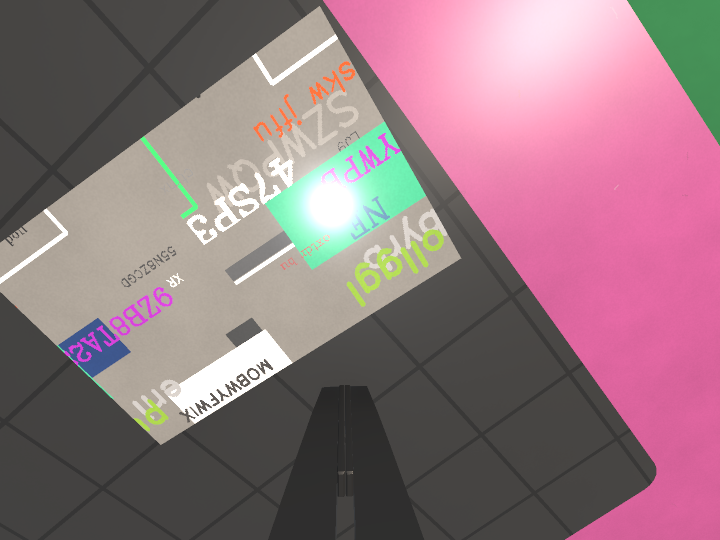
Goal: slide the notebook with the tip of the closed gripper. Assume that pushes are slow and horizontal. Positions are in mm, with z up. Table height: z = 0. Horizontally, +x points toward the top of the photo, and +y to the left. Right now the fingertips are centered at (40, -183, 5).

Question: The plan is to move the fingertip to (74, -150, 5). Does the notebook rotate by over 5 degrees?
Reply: Yes

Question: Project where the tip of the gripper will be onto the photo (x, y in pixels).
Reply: (254, 319)

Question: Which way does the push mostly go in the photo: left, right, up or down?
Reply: left

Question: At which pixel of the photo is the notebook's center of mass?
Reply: (233, 257)
